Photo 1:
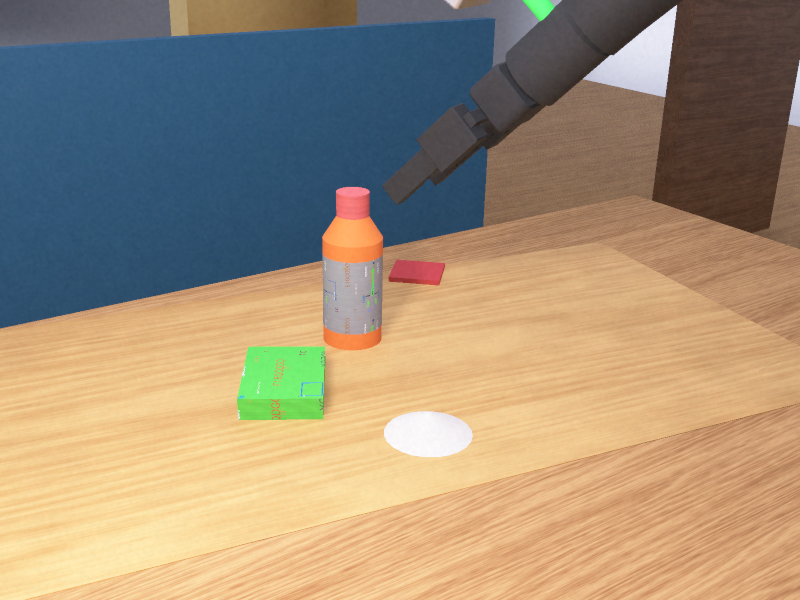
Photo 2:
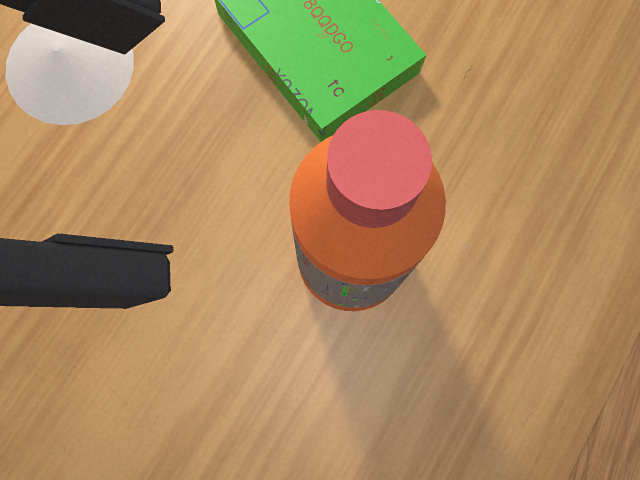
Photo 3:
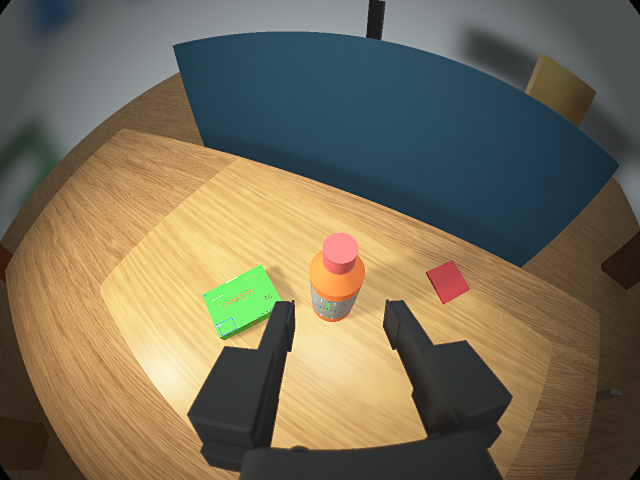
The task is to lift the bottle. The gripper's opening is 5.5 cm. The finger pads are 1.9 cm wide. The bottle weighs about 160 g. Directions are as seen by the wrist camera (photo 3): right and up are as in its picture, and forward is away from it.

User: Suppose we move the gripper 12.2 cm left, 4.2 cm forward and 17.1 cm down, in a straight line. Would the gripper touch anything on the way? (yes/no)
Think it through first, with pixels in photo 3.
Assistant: Path of the gripper's tip: [340, 314] to [219, 439]
Height above the table: 15.1 cm to 2.2 cm
Nothing is in the way.
Answer: no

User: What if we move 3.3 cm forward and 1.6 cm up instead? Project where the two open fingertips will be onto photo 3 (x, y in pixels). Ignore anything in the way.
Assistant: [299, 279] and [373, 279]

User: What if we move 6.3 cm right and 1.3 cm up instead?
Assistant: [397, 291] and [470, 286]

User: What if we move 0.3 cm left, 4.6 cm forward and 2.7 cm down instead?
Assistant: [297, 328] and [364, 327]

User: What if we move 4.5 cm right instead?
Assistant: [368, 313] and [447, 308]

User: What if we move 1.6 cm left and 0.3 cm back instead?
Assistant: [269, 314] and [360, 315]

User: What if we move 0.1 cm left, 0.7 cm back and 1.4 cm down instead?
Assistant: [293, 338] and [384, 337]

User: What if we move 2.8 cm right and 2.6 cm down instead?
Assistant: [340, 351] and [421, 346]
